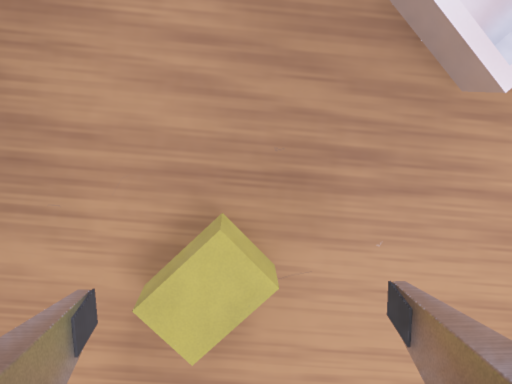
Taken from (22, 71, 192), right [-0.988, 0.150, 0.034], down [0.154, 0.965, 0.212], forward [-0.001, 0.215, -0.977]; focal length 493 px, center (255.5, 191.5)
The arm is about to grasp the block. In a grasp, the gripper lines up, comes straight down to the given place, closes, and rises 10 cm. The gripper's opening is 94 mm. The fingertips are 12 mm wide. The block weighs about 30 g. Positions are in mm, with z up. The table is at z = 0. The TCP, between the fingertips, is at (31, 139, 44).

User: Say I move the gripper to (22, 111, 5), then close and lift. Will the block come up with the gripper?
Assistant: No

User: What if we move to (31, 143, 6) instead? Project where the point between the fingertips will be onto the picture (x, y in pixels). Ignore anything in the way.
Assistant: (244, 272)

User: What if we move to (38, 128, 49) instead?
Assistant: (216, 281)
